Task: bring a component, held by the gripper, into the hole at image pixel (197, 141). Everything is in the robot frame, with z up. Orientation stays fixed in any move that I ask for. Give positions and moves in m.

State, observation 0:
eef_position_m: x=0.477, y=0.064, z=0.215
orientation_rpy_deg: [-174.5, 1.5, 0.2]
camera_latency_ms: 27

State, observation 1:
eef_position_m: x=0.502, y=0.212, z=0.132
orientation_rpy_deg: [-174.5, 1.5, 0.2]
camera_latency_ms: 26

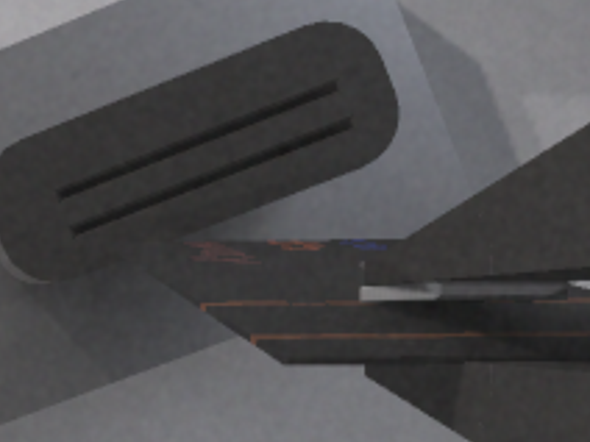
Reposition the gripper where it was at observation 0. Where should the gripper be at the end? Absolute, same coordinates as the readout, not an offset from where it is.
x=0.477, y=0.064, z=0.215

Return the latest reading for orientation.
[-174.5, 1.5, 0.2]
